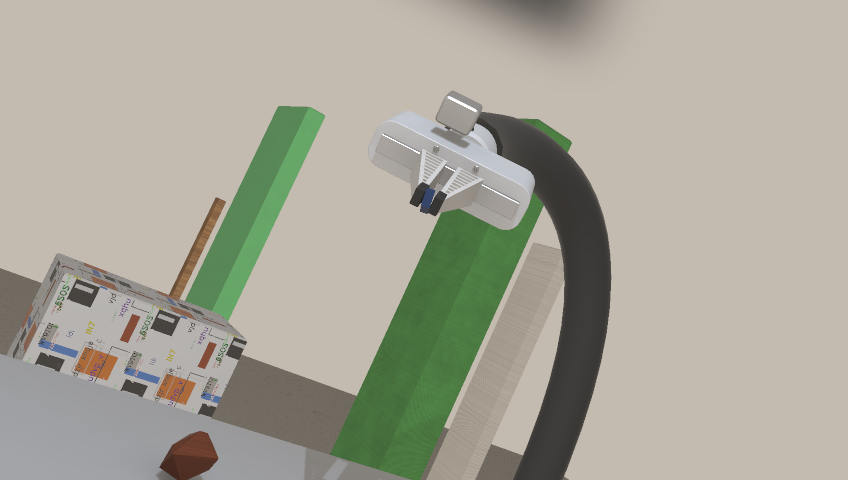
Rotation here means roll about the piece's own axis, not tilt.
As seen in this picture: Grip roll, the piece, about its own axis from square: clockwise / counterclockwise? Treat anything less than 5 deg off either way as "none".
Counterclockwise
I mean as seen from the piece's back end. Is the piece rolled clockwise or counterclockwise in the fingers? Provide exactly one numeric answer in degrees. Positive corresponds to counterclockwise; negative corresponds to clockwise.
-8.0
